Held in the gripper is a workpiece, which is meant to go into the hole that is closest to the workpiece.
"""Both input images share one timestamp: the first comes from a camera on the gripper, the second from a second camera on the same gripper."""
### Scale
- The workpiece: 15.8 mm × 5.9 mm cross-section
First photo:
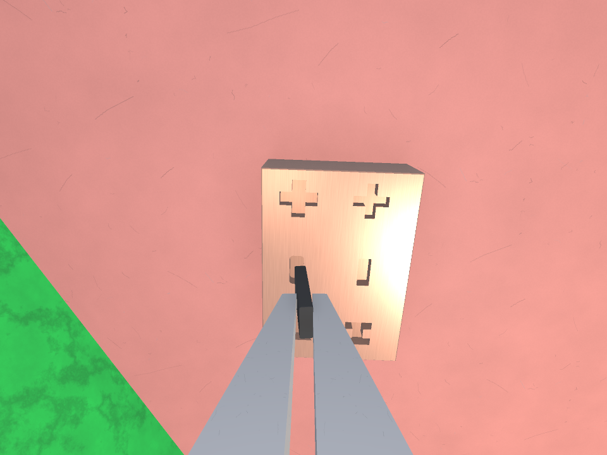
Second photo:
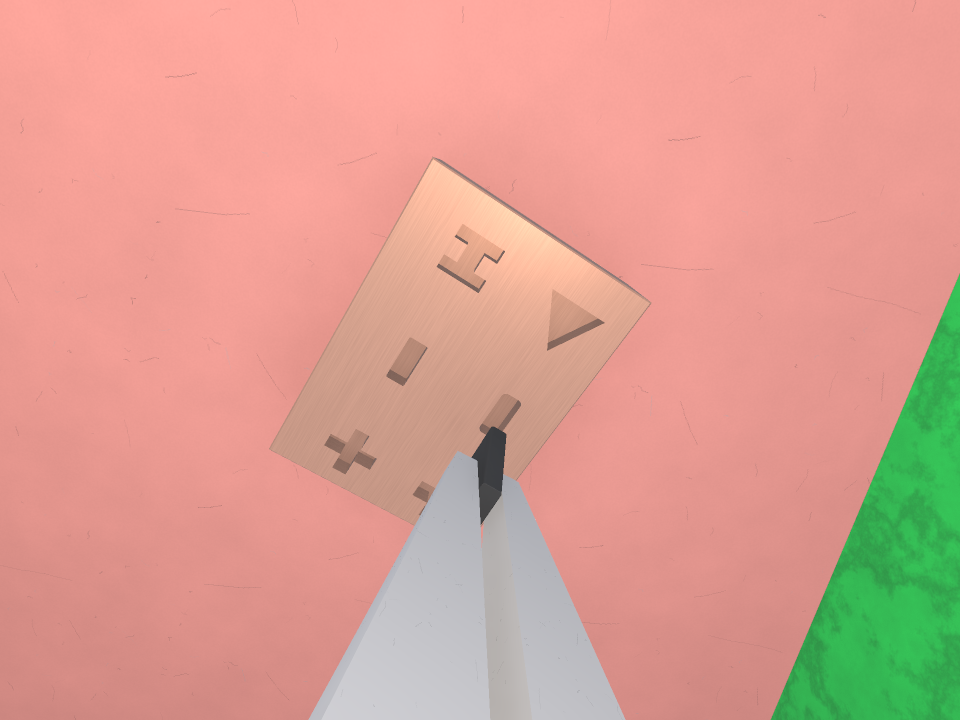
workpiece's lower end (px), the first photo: (300, 279)
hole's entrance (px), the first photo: (296, 270)
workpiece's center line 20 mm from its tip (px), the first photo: (303, 300)
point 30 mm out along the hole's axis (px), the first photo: (294, 297)
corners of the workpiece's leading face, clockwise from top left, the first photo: (294, 265), (305, 265), (305, 292), (294, 292)
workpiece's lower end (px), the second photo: (487, 448)
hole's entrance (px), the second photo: (500, 416)
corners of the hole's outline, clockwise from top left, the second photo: (504, 391), (523, 403), (495, 440), (477, 429)
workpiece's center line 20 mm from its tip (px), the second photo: (482, 478)
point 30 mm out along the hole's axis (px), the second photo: (502, 458)
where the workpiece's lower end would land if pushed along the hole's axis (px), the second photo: (487, 422)
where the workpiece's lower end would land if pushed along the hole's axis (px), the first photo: (301, 263)

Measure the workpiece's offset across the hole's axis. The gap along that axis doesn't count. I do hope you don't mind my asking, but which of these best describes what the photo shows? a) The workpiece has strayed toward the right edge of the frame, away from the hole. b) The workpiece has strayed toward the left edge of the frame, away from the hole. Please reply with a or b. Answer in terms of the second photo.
b

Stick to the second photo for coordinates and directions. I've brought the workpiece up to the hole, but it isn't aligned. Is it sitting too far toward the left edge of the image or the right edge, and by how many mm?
The left edge, 4.6 mm

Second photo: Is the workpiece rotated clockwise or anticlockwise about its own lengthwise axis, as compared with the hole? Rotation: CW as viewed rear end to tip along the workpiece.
anticlockwise

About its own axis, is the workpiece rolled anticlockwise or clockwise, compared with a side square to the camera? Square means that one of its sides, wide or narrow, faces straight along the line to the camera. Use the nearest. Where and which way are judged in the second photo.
clockwise

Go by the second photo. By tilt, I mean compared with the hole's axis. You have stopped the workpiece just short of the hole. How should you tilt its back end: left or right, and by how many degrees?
Right, 3.9°

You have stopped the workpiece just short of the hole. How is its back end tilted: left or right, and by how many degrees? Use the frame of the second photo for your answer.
Left, 3.9°

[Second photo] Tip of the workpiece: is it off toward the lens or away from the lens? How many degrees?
Away from the lens, 3.4°

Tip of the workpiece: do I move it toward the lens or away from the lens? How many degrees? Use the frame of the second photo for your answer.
Toward the lens, 3.4°

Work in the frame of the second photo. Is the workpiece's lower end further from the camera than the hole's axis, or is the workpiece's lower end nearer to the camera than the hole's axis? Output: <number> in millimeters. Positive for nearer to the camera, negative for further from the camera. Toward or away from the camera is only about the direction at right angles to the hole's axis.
-2.2

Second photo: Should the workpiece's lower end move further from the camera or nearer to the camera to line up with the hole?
nearer
